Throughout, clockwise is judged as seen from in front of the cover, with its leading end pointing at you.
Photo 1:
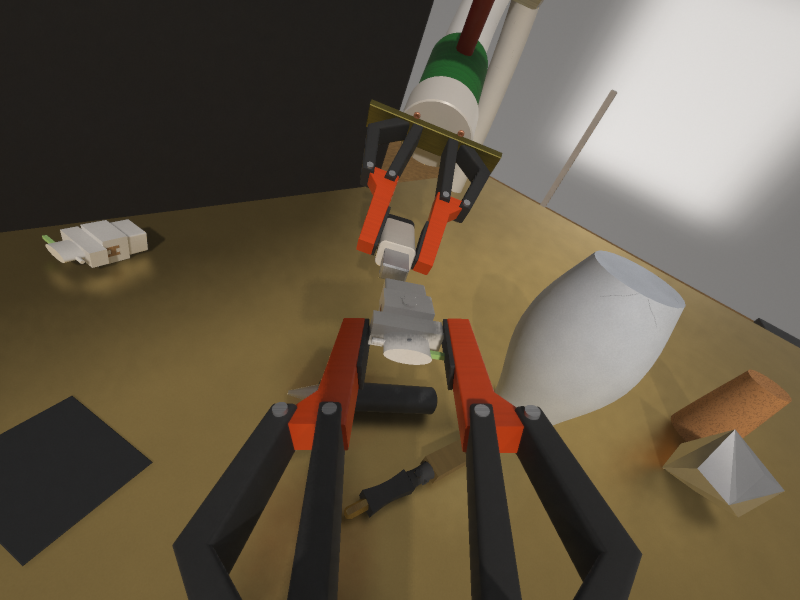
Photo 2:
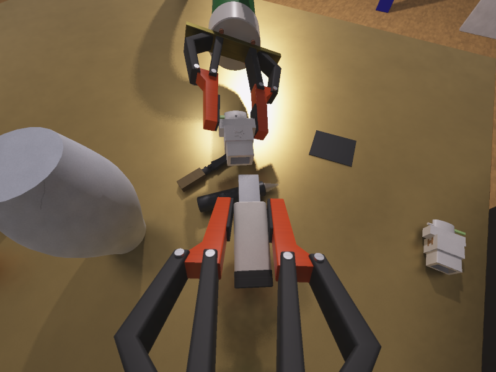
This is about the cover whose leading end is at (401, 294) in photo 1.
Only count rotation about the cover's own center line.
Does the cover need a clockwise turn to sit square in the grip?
Yes

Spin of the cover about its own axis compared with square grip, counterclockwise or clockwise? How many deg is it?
Counterclockwise, 14 deg
